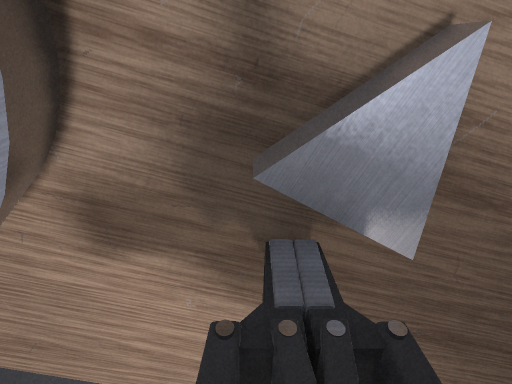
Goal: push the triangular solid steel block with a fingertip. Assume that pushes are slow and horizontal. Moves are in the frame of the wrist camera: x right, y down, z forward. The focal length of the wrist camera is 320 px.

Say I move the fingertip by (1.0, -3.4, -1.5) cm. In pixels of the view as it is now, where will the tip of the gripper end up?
(327, 158)

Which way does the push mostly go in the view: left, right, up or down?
up

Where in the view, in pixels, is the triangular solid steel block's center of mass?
(370, 156)

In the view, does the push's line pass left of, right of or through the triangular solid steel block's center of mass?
Left of it

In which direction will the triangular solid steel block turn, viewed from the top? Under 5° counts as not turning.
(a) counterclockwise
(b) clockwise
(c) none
b

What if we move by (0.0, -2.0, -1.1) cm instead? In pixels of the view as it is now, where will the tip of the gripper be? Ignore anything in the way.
(294, 203)
